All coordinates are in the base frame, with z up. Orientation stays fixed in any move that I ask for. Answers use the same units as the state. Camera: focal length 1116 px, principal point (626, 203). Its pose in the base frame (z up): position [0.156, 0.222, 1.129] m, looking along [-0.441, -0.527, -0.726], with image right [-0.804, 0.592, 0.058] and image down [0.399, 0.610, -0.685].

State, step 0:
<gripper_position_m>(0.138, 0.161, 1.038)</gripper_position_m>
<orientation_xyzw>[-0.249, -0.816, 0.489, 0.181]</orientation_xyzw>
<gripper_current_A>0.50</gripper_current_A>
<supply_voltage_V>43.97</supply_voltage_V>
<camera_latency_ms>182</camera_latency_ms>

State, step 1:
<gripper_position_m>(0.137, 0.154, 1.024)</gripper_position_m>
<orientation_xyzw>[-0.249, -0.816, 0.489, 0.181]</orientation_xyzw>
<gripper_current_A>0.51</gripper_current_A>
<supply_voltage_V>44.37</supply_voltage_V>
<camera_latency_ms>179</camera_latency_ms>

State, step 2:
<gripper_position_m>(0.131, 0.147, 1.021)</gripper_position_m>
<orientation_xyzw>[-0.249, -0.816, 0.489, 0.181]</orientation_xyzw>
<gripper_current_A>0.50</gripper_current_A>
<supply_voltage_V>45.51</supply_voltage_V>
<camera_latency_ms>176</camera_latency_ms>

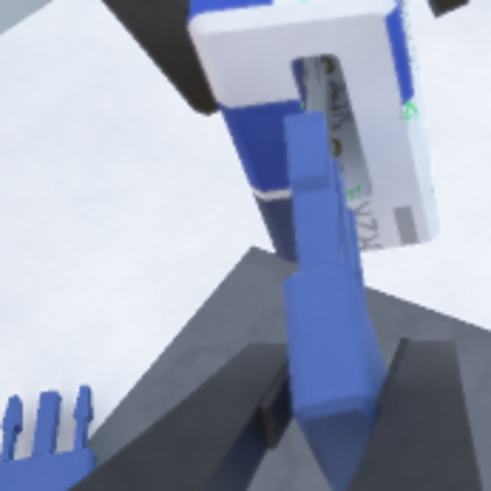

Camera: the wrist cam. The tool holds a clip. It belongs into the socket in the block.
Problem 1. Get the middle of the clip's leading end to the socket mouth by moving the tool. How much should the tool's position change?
(-0.003, -0.002, 0.003)

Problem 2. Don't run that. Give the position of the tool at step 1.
(0.137, 0.154, 1.024)
